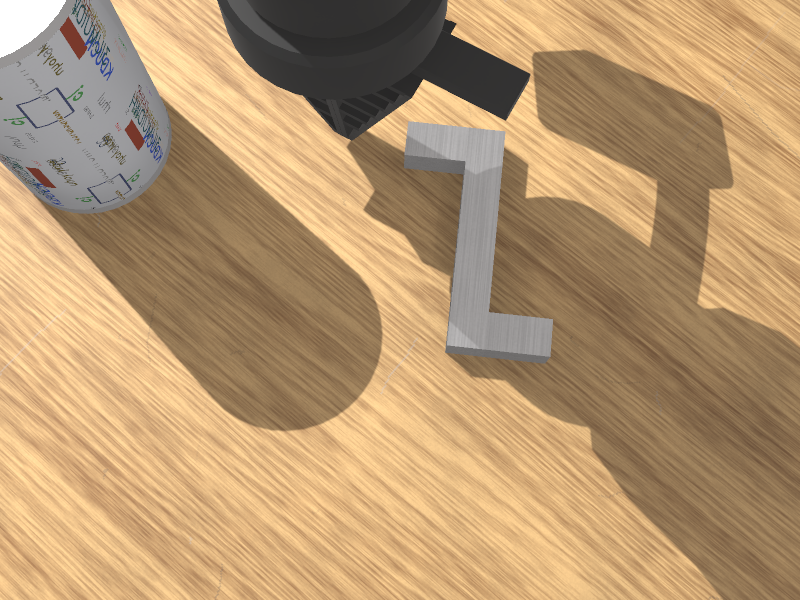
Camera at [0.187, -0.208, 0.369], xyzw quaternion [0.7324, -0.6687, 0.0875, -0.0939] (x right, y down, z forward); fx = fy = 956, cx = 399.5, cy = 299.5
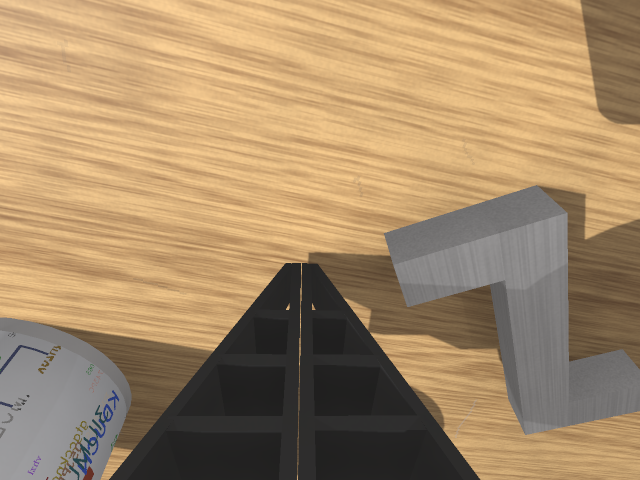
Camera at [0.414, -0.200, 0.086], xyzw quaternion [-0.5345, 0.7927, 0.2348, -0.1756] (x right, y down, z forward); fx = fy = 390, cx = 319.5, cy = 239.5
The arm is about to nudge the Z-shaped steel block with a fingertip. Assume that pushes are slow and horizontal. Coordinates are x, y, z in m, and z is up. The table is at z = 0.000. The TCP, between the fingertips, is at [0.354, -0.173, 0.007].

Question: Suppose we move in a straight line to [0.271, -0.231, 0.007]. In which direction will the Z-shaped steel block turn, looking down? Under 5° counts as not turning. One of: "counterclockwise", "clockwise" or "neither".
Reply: counterclockwise

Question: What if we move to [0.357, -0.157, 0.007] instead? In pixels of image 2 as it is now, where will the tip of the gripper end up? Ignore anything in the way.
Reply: [243, 287]

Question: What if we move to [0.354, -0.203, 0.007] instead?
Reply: [410, 240]

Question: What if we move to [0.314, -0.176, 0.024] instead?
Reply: [365, 414]

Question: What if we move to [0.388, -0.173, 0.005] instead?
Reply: [241, 165]
